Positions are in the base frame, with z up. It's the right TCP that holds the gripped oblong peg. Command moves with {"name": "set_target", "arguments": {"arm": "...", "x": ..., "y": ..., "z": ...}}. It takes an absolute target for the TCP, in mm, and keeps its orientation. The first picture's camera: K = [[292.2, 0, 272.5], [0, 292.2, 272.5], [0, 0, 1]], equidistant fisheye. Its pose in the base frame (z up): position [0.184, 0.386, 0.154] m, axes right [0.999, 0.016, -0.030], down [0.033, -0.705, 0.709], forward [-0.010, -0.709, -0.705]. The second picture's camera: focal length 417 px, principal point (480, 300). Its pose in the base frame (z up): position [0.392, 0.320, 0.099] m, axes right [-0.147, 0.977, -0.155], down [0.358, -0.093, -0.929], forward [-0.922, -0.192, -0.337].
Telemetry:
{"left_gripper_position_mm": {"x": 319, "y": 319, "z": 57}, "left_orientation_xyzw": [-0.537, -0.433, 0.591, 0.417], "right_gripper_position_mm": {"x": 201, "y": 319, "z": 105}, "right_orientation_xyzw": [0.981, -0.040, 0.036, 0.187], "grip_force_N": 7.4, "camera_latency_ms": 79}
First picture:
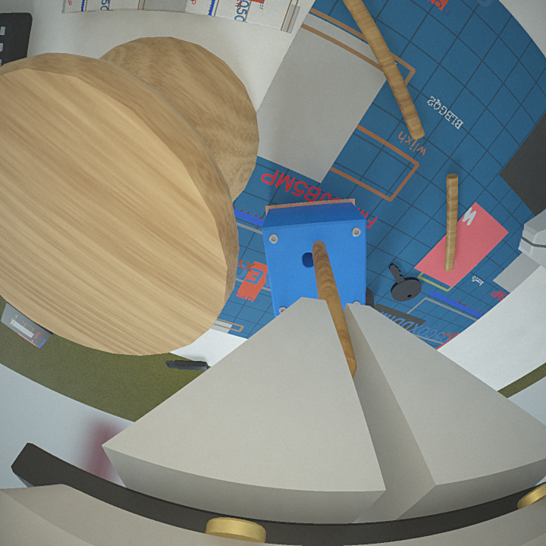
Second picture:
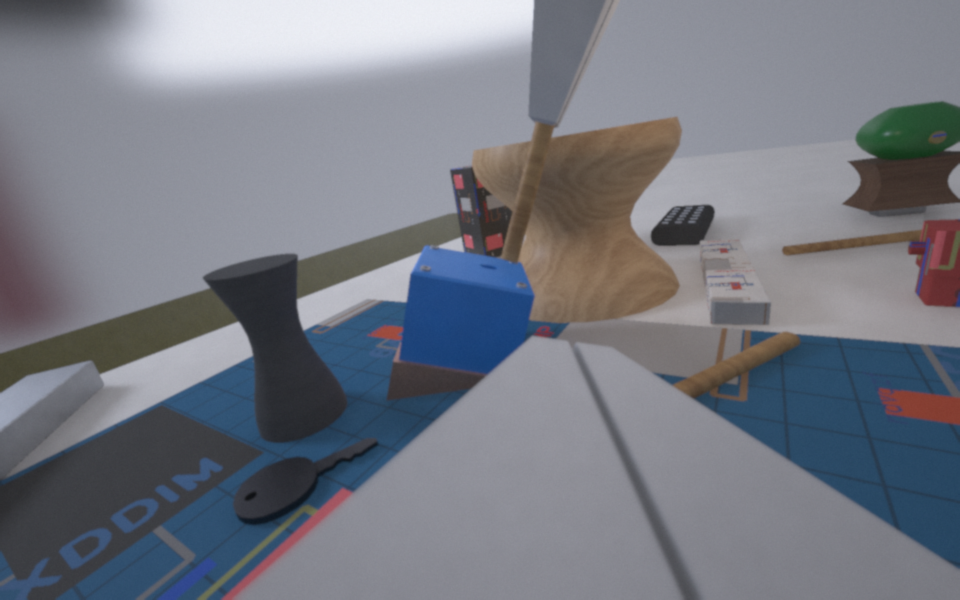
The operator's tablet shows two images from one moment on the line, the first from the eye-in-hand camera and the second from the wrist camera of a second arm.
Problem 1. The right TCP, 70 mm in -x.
{"name": "set_target", "arguments": {"arm": "right", "x": 131, "y": 319, "z": 105}}

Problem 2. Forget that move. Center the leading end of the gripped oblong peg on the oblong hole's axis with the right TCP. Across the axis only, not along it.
{"name": "set_target", "arguments": {"arm": "right", "x": 197, "y": 311, "z": 108}}
